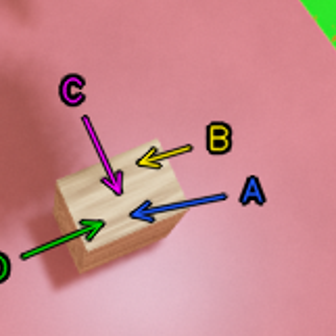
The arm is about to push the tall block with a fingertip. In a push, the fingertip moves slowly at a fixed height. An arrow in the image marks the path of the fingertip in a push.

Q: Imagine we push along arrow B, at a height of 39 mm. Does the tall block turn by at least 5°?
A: Yes.
